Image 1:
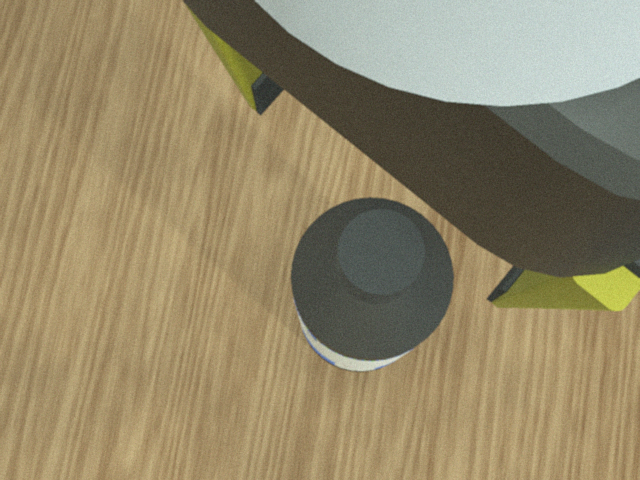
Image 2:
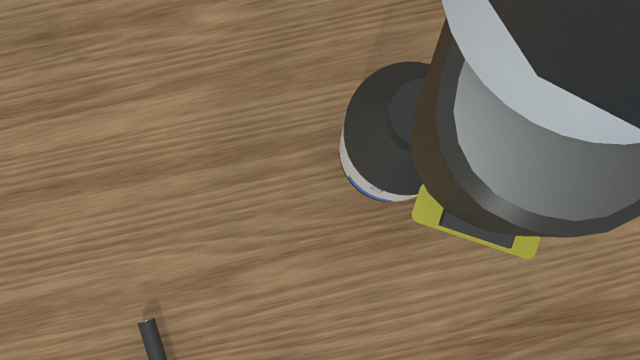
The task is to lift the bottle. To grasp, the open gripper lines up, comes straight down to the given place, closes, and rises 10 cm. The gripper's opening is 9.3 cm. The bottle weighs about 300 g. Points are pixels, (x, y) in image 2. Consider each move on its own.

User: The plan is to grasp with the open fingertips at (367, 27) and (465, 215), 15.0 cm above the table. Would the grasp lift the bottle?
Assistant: Yes

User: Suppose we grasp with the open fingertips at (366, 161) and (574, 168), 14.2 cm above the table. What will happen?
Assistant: It slips out as the fingers close.

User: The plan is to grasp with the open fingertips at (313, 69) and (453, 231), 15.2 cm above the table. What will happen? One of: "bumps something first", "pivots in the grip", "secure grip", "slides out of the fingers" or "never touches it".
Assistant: slides out of the fingers

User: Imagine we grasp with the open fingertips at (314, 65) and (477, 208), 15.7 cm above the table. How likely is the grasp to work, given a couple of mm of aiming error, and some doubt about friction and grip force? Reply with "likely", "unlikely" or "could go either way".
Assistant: could go either way

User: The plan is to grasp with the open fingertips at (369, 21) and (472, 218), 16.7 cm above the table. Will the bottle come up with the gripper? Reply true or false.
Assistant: true

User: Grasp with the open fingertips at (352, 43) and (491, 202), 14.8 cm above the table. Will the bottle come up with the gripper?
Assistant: Yes.

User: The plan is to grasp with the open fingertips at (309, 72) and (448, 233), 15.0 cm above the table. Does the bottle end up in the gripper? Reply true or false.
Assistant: false
